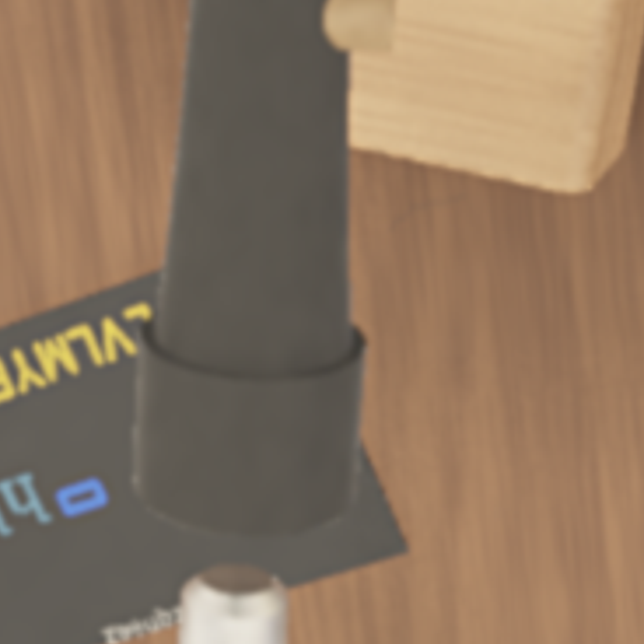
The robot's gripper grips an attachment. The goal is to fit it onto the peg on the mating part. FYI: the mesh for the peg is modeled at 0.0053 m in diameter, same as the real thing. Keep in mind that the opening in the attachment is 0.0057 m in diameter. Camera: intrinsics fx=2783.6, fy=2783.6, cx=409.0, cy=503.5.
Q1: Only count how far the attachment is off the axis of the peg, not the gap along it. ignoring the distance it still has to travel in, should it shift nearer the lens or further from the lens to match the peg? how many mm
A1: nearer the lens, 3.9 mm

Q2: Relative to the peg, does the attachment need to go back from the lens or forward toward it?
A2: Forward toward the lens, 3.9 mm.

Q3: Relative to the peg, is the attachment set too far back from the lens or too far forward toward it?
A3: Too far back from the lens, 3.9 mm.
